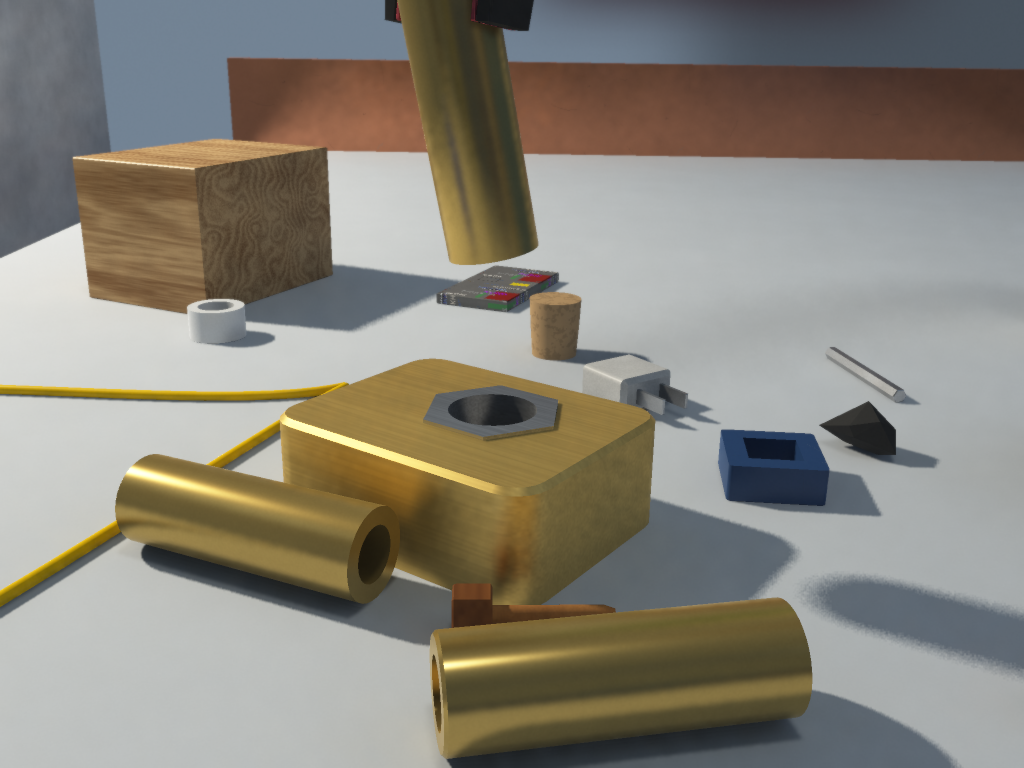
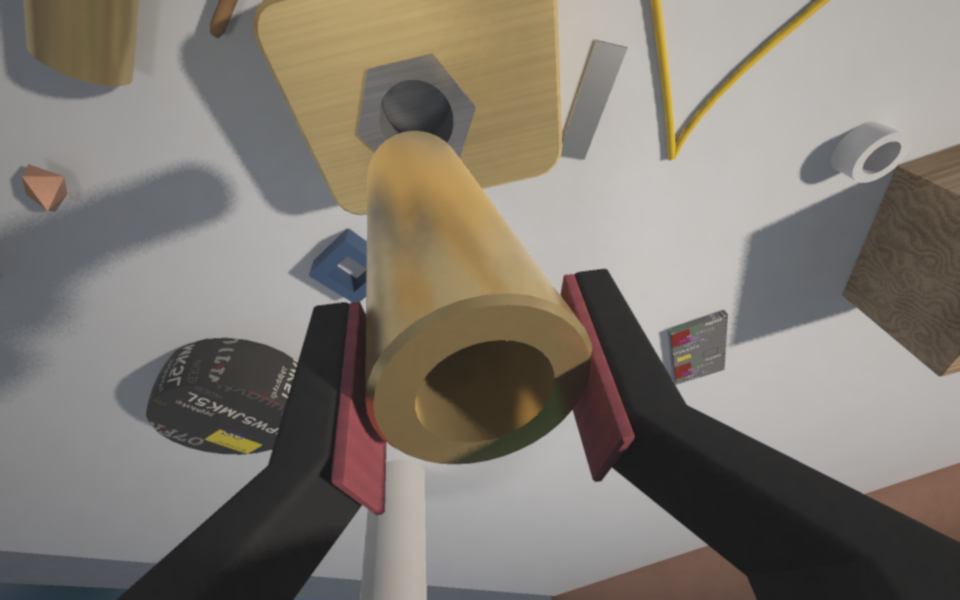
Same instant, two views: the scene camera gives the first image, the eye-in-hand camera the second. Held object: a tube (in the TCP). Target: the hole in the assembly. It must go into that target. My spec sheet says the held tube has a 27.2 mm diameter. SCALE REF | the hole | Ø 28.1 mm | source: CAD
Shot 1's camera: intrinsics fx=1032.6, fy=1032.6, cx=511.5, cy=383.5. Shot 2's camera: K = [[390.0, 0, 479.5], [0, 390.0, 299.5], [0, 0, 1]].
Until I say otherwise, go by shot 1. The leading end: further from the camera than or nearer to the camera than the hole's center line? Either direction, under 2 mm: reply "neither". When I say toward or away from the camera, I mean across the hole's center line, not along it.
neither

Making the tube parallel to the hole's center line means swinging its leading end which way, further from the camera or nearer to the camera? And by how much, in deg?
1° nearer

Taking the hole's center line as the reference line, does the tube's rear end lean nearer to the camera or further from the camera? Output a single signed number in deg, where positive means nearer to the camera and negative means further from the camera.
+1
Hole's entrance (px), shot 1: (492, 409)
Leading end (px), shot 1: (493, 251)
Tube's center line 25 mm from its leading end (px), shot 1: (478, 168)
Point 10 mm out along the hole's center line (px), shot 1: (492, 379)
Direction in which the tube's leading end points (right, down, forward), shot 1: [0.17, 0.92, 0.34]
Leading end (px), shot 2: (417, 182)
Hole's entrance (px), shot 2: (416, 121)
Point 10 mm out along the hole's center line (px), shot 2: (416, 130)
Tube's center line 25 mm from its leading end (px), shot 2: (427, 214)
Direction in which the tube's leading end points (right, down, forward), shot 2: [-0.23, -0.55, 0.80]
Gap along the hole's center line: 50.2 mm
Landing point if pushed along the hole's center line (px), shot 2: (417, 121)
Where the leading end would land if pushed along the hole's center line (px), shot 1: (492, 409)

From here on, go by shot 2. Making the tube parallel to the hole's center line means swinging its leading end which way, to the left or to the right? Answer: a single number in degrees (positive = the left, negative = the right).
-6

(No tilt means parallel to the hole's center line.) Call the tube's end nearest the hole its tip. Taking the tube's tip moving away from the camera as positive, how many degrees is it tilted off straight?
9°
